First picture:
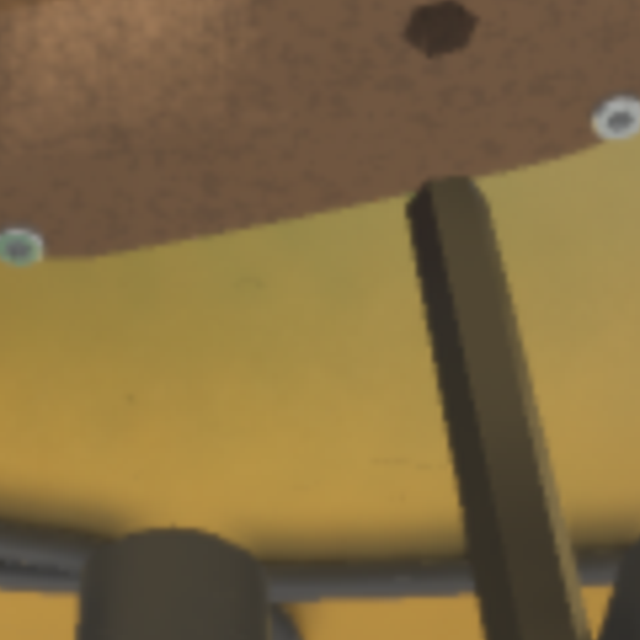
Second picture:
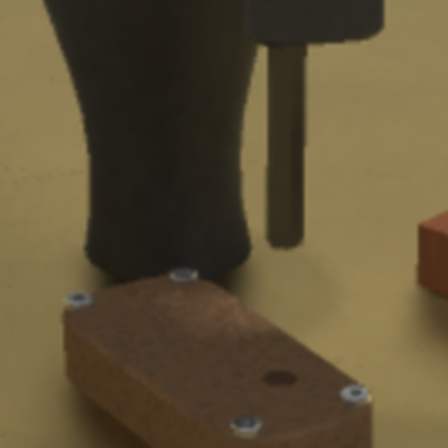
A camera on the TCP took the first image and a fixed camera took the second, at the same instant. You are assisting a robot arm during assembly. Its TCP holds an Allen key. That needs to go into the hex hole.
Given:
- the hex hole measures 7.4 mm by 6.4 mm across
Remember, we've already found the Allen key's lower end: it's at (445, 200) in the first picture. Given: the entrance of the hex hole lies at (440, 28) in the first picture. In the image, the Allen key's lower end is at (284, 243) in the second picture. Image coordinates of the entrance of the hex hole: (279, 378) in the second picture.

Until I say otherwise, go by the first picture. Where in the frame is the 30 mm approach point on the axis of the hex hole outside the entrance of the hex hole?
(480, 257)
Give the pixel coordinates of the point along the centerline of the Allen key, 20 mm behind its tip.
(484, 383)
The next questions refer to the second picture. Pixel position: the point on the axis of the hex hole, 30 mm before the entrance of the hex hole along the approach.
(277, 224)
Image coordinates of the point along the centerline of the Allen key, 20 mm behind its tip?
(286, 138)
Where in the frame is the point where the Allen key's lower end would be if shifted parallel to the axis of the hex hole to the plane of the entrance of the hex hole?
(286, 371)
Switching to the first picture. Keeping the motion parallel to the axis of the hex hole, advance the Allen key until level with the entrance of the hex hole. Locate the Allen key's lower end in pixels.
(415, 12)
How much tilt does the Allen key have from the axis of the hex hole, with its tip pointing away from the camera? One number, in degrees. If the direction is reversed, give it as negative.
1
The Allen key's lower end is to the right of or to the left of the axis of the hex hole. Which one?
Left
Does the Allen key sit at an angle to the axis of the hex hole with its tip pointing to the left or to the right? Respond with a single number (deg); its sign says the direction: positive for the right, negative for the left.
-2
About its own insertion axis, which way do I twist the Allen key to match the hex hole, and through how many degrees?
Counterclockwise, through 16 degrees.
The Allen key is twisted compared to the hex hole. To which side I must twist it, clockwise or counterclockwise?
Counterclockwise
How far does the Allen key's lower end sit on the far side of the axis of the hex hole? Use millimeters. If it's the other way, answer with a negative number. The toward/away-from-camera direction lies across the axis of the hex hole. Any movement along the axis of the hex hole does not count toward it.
-2.4
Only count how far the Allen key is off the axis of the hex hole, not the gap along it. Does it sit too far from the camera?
No.
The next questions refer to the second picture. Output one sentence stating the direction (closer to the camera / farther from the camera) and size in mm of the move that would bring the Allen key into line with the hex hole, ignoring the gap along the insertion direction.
Move it 2.9 mm closer to the camera.
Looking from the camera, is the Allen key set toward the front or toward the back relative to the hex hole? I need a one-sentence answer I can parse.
It is set toward the back.
